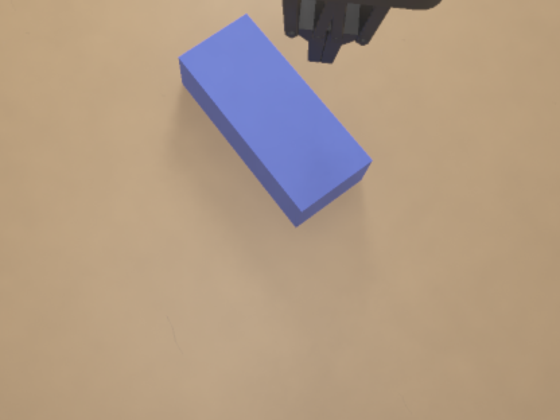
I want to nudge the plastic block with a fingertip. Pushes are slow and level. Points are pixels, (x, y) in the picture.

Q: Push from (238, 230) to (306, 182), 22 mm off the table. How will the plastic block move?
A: It slides, and turns counterclockwise by about 20° (seen from above).
